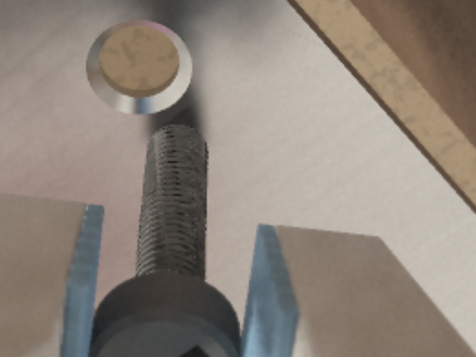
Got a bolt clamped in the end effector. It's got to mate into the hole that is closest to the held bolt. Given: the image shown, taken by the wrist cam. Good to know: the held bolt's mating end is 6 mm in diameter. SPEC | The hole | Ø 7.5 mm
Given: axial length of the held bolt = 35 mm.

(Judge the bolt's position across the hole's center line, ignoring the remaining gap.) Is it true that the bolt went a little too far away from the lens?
Yes
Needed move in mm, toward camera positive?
8.6 mm
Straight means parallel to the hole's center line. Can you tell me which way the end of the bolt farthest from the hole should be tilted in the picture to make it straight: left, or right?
Right
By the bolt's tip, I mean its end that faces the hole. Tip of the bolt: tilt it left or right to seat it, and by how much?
Left by 2°
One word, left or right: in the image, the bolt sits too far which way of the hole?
right
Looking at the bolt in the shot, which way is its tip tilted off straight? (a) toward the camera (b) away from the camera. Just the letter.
b
